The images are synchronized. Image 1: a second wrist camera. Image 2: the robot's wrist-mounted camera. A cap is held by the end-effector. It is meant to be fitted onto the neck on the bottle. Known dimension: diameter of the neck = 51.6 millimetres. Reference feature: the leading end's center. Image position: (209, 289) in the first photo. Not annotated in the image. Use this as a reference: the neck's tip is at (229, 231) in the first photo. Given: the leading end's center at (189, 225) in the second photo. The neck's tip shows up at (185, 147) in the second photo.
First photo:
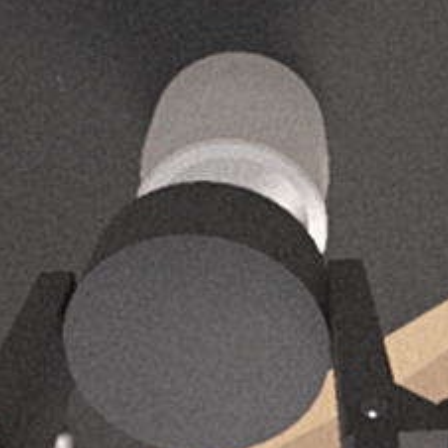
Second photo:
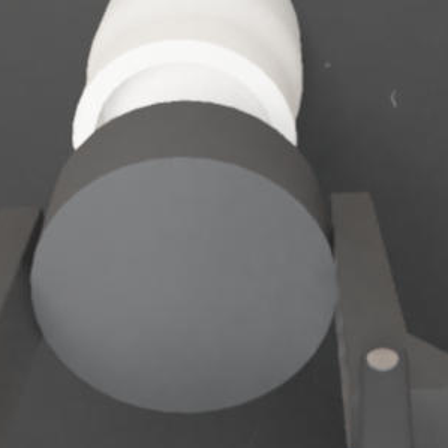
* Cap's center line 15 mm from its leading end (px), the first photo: (202, 325)
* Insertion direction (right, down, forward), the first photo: [-0.02, -0.50, 0.87]
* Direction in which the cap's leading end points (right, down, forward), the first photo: [0.02, -0.51, 0.86]
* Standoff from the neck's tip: 33 mm
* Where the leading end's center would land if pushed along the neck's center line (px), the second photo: (199, 153)
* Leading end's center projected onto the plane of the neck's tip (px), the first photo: (217, 226)

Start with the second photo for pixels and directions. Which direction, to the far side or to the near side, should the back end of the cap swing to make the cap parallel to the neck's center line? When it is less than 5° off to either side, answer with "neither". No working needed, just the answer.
neither

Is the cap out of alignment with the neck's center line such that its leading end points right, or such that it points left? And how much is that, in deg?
2° left

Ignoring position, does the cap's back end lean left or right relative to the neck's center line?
Right

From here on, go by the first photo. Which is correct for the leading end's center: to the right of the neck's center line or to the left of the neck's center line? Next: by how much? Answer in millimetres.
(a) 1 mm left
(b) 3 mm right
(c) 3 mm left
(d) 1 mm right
c
